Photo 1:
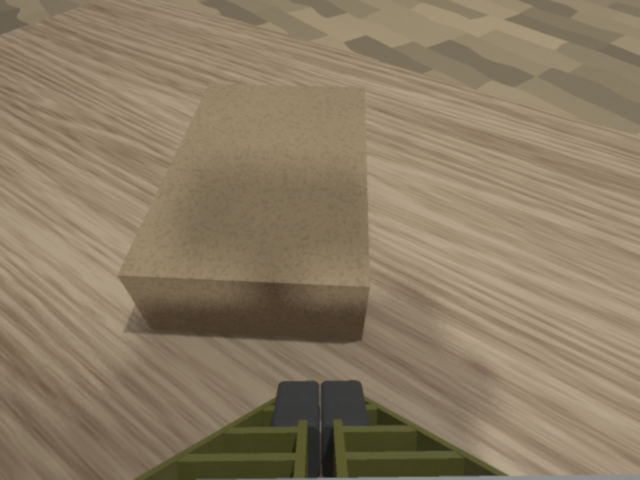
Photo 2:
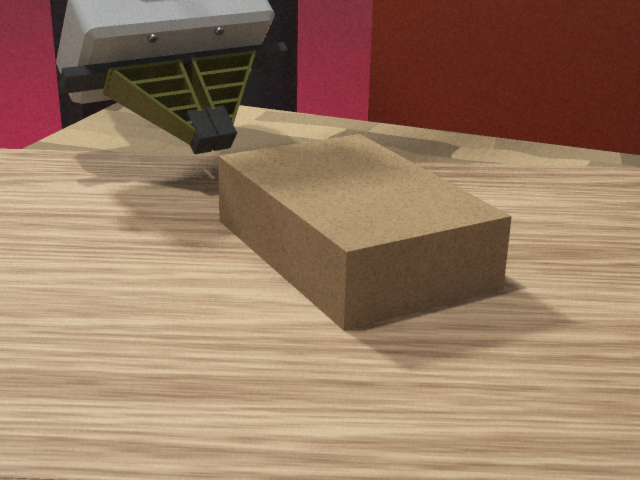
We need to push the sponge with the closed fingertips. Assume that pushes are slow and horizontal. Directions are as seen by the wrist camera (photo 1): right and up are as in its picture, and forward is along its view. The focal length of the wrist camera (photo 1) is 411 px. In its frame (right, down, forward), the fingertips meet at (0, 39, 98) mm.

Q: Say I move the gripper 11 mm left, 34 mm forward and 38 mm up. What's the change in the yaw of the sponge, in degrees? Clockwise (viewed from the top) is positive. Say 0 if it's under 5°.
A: 0
